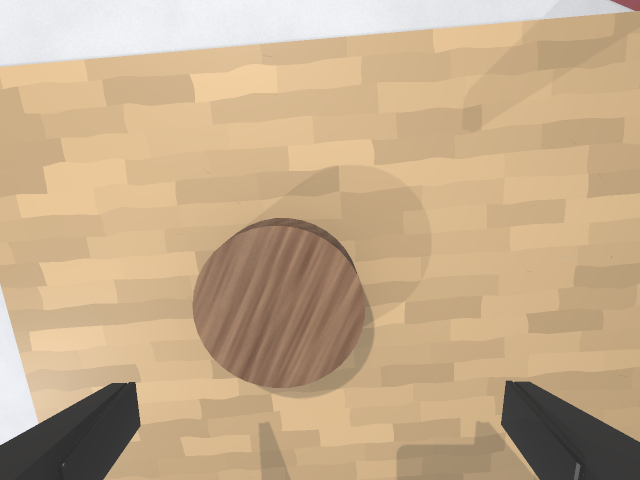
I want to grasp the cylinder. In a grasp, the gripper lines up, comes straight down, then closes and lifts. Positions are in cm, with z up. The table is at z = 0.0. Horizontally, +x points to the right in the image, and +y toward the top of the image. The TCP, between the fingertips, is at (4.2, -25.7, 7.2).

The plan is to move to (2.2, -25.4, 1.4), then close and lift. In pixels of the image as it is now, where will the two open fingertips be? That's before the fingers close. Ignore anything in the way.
(160, 302) and (383, 301)

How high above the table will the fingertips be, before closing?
1.4 cm

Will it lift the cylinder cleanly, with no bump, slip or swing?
Yes.

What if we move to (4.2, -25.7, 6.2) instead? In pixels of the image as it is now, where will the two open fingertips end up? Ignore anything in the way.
(158, 381) and (487, 379)

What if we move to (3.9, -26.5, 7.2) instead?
(131, 428) and (489, 427)

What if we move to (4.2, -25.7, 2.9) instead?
(196, 327) and (443, 326)
